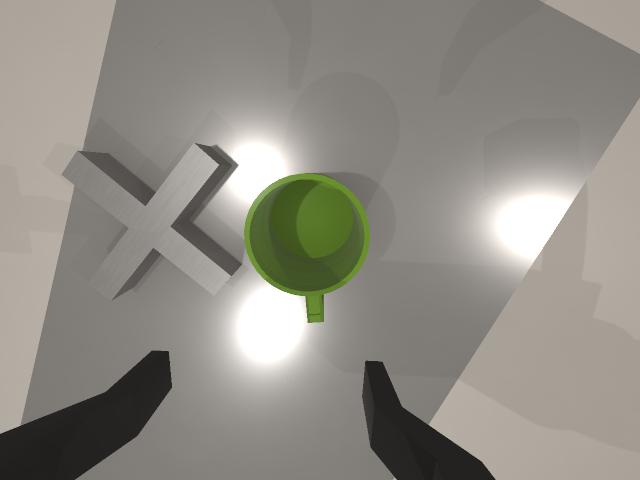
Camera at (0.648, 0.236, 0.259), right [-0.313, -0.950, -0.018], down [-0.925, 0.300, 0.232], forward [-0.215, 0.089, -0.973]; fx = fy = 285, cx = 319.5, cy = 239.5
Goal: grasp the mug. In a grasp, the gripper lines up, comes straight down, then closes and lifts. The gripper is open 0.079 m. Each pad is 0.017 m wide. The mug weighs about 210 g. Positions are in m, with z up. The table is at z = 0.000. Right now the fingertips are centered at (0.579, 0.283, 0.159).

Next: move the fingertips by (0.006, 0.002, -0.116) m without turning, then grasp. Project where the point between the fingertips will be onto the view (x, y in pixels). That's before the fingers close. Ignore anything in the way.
(290, 268)

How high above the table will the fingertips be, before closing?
0.043 m

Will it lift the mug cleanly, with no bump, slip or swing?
No
